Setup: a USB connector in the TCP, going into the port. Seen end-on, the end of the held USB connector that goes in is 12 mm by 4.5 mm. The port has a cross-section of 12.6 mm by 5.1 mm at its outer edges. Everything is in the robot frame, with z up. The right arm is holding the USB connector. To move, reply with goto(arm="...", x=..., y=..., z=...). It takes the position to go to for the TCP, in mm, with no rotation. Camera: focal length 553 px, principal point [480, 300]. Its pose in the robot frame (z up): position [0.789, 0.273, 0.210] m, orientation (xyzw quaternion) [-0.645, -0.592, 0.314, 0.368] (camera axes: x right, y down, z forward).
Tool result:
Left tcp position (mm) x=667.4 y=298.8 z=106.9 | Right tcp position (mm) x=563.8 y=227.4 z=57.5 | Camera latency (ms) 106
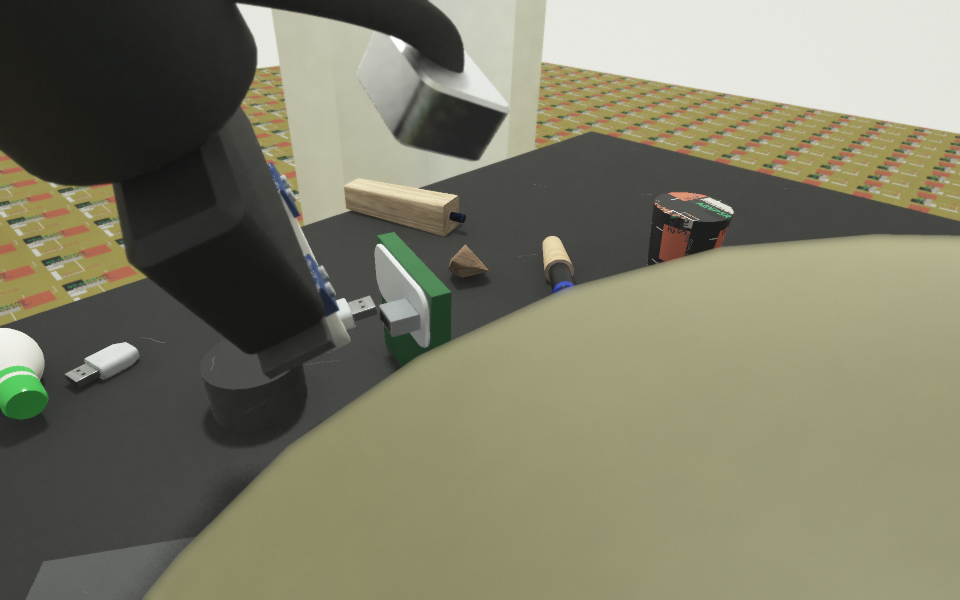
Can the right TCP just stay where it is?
goto(arm="right", x=563.8, y=227.4, z=57.5)

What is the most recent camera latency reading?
106 ms
